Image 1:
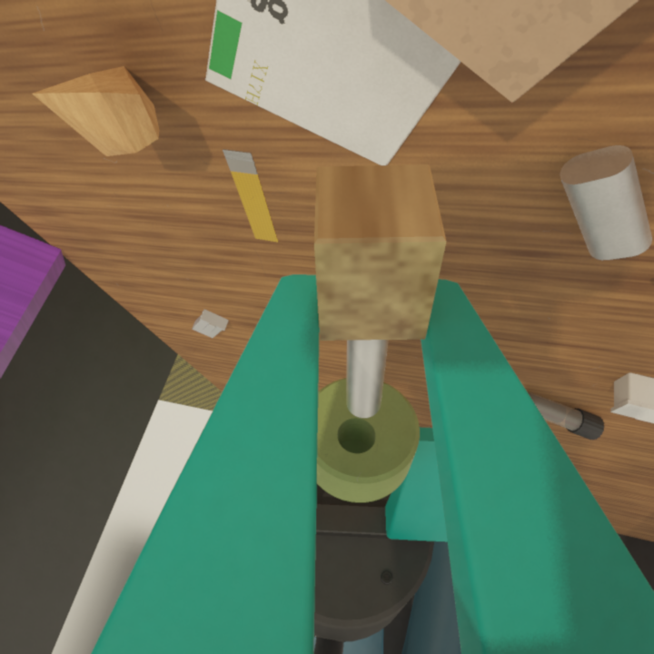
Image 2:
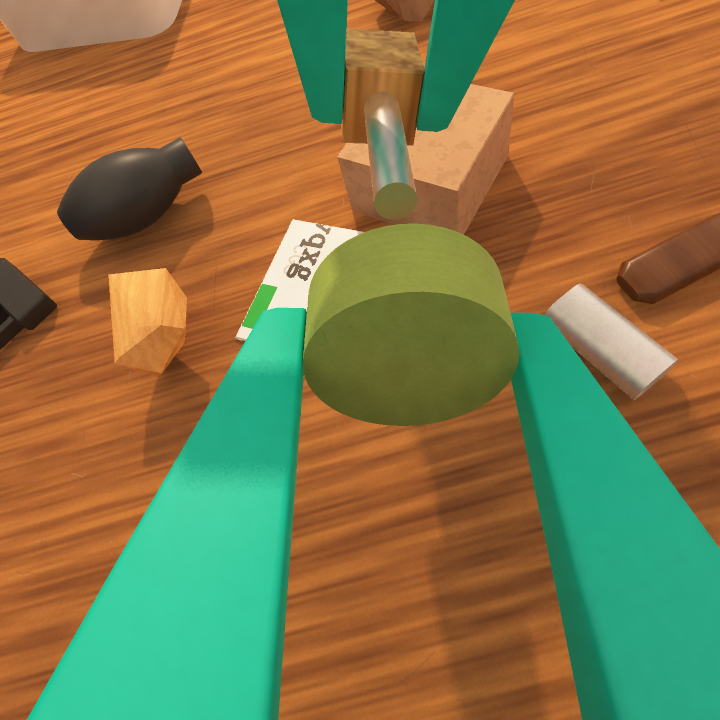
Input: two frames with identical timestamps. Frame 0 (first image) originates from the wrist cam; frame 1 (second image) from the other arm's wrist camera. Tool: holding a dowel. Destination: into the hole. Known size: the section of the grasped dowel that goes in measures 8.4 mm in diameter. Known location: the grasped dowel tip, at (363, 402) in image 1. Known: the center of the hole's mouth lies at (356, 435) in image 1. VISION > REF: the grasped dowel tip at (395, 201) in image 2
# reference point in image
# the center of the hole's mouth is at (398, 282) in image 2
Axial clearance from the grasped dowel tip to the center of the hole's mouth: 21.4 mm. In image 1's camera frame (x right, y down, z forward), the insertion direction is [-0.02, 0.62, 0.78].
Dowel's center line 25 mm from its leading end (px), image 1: (367, 341)
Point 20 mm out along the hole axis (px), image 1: (361, 399)
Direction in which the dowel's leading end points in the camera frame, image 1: [0.03, 0.62, 0.78]
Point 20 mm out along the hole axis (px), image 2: (393, 212)
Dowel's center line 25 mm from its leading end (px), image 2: (385, 135)
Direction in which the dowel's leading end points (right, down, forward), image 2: [0.05, 0.78, -0.63]
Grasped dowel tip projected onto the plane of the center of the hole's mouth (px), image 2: (401, 276)
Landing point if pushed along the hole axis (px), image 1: (357, 440)

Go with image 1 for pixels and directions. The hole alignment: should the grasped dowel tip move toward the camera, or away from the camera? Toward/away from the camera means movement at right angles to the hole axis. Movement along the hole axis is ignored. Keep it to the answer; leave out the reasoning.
Away

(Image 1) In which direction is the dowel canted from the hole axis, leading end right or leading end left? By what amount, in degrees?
Right, 2 degrees

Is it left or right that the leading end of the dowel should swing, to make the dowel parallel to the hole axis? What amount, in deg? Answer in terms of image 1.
Left, 2 degrees

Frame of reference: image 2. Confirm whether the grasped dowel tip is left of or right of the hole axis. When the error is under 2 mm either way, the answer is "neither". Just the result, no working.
neither

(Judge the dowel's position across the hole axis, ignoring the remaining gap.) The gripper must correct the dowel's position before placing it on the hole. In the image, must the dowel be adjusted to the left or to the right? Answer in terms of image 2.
To the left
